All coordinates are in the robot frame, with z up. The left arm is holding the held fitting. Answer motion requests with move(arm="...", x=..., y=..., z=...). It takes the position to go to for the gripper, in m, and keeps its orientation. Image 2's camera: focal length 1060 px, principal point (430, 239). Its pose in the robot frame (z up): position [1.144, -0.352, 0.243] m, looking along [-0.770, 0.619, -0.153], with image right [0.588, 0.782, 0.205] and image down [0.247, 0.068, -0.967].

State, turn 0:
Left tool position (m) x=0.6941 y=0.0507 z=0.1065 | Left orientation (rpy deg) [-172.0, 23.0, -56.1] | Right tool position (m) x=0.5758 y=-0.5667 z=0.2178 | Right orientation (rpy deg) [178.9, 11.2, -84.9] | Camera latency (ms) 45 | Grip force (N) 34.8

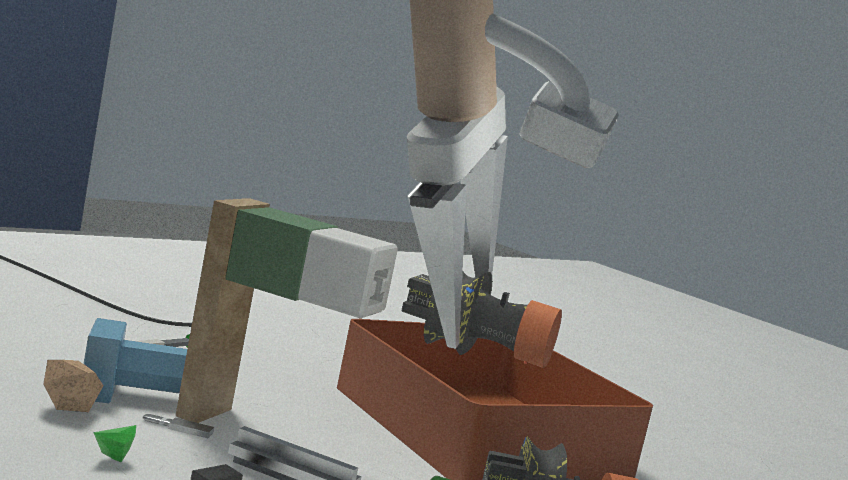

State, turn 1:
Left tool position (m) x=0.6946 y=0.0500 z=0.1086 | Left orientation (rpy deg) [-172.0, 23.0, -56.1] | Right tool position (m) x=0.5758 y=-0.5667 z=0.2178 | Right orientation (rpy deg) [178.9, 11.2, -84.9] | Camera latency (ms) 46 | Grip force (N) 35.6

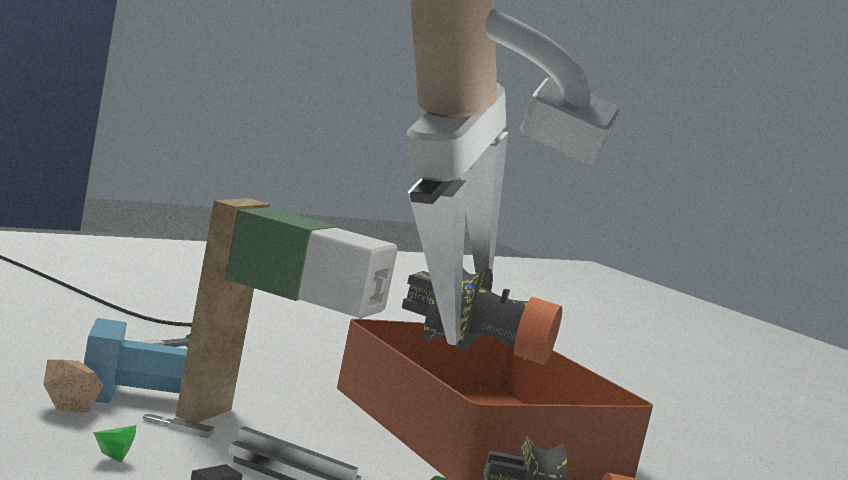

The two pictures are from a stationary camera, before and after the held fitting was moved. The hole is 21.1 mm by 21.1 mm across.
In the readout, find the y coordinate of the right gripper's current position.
-0.5667 m
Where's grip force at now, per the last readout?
35.6 N
